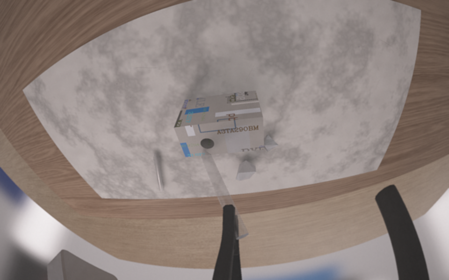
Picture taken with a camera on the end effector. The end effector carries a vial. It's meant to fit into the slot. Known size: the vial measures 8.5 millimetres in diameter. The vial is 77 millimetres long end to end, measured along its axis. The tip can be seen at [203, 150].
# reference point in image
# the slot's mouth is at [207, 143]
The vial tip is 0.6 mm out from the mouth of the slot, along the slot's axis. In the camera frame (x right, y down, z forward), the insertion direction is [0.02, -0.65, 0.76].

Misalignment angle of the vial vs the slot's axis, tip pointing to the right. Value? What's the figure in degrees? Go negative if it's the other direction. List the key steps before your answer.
Tip at [203, 150]
50 mm back along its center line: [226, 201]
If it were straight, that would be at [196, 202]
The difference has a component of 29.3 px to the right
At about 1.5 px/mm, that's 29.3 / 1.5 = 19.5 mm
Its back end leans asin(19.5 / 50) = 23° that way, so its tip points to the left
Answer: -23
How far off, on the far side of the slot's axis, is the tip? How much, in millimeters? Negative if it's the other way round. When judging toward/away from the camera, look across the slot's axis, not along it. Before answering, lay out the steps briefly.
Tip at [203, 150], slot at [207, 143]
Gap along the axis ≈ 0.6 mm
Pushed straight in, it lands at [203, 150]
Its miss has a component of 7.0 px further from the camera
Scale that way ≈ 0.89 px/mm
Offset = 7.0 / 0.89 = 7.9 mm
Answer: 7.9
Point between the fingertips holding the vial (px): [231, 211]
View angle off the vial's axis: 48 degrees
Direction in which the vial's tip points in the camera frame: [-0.37, -0.65, 0.66]
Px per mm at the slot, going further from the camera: 0.9
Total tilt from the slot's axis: 23 degrees
